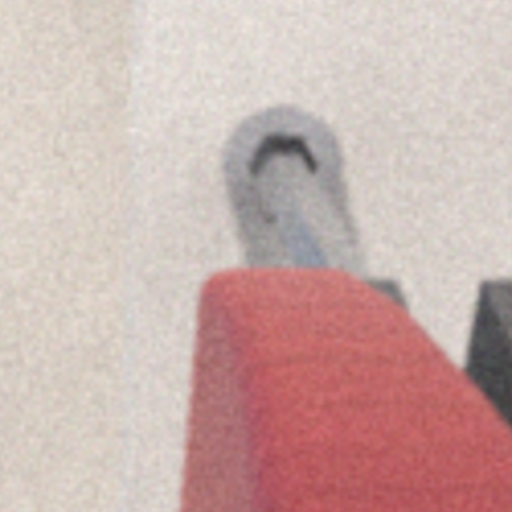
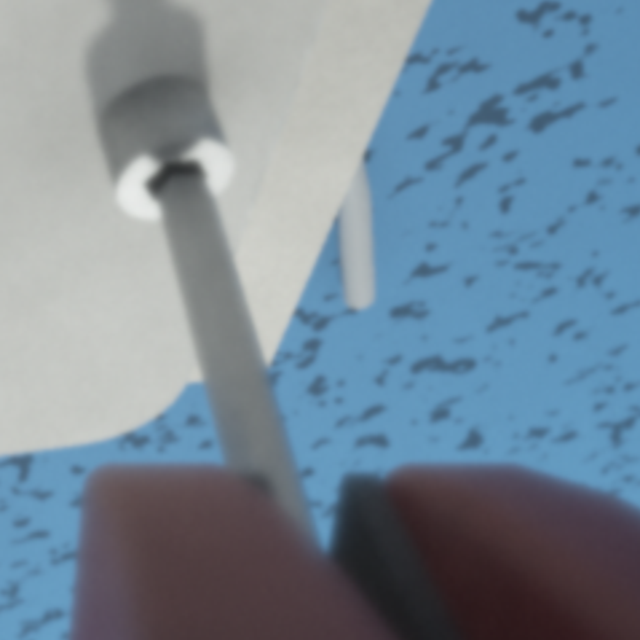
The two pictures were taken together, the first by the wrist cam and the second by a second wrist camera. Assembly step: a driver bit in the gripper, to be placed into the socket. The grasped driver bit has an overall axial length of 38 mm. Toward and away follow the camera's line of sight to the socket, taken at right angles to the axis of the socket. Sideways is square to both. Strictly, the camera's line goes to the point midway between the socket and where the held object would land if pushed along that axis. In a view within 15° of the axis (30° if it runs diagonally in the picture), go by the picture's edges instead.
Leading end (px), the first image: (283, 178)
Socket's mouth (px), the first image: (282, 165)
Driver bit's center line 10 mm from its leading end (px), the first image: (317, 241)
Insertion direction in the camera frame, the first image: [0.16, -0.08, 0.98]
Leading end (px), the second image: (184, 193)
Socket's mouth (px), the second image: (175, 180)
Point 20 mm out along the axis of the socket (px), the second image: (274, 465)
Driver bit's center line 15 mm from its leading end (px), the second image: (229, 352)
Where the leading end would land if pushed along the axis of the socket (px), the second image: (176, 172)
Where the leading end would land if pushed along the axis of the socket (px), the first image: (282, 177)
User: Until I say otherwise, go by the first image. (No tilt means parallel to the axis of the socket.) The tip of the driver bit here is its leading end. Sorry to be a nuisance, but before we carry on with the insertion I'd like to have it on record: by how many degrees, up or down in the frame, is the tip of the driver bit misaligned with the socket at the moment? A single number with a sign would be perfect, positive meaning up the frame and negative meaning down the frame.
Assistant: +18°
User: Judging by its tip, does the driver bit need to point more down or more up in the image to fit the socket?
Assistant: down
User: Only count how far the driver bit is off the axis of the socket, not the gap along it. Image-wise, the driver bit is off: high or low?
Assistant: Low
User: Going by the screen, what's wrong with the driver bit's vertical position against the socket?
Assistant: It's low
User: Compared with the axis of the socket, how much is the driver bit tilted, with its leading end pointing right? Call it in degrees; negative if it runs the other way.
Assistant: -9
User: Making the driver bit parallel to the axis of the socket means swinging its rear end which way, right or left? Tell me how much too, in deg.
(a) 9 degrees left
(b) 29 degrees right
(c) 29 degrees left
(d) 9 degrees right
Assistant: a
